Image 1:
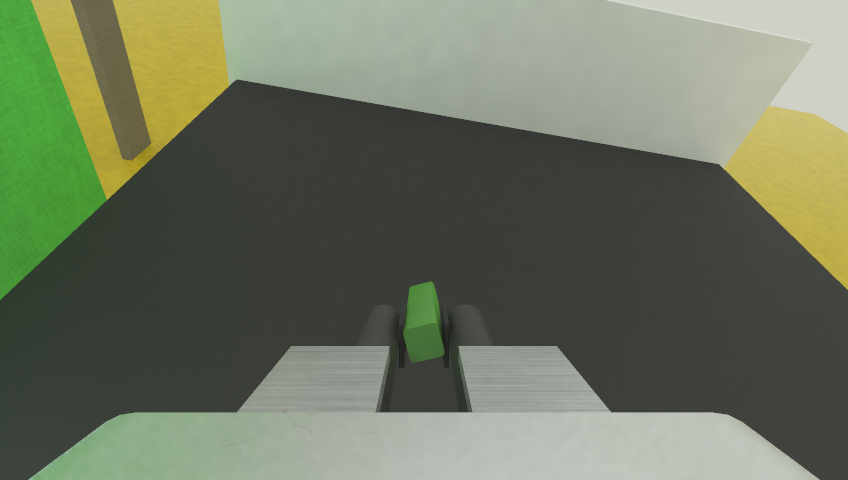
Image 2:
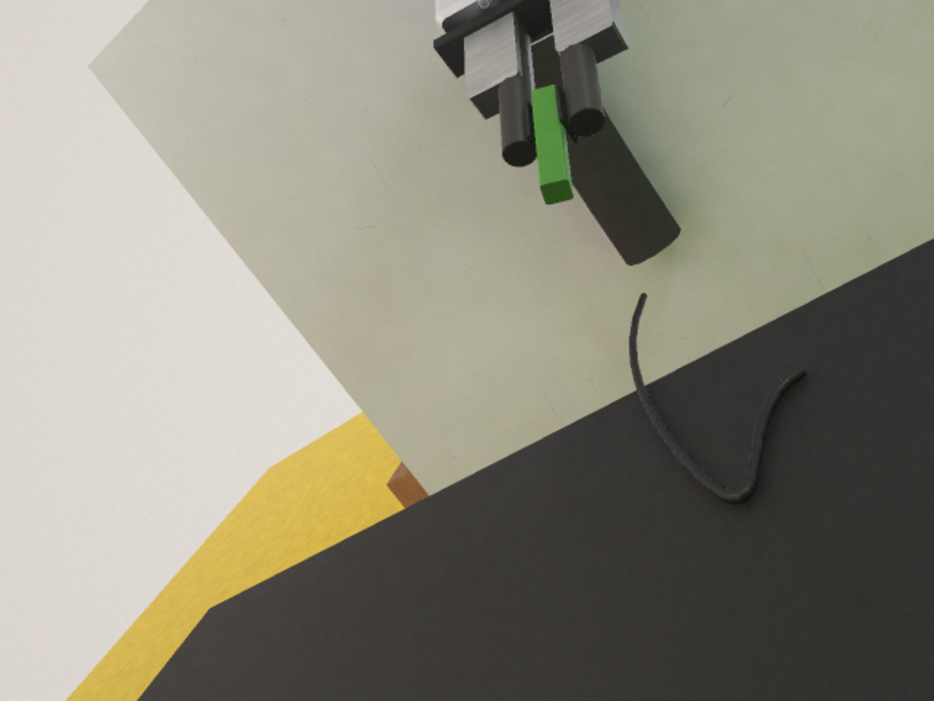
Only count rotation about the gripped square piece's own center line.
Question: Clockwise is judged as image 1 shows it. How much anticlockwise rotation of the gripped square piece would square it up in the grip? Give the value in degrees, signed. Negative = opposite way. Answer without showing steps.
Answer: -14
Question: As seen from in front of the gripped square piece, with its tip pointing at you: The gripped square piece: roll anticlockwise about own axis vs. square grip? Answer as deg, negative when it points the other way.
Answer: -14
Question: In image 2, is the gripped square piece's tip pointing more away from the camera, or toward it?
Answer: Toward
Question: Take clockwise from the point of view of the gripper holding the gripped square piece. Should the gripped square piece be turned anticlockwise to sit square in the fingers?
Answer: No
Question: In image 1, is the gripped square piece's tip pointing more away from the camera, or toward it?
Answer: Away
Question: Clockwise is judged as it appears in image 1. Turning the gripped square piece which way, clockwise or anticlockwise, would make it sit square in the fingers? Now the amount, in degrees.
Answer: Clockwise, 14°
